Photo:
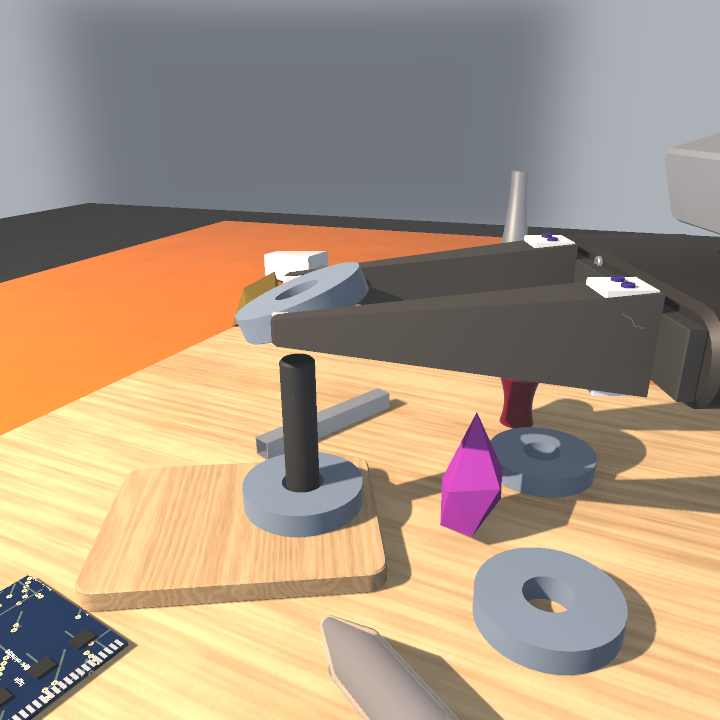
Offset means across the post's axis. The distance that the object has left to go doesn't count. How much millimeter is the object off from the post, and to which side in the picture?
4.7 mm to the right
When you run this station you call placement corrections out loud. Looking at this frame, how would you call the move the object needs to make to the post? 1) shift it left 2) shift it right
1
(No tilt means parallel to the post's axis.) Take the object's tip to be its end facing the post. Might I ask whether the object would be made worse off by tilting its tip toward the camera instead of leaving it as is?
Yes
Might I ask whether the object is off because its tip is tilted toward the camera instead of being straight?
Yes
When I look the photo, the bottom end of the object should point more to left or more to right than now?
left
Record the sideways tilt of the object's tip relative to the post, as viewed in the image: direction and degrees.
Right, 21°
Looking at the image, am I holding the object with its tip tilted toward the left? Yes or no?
No
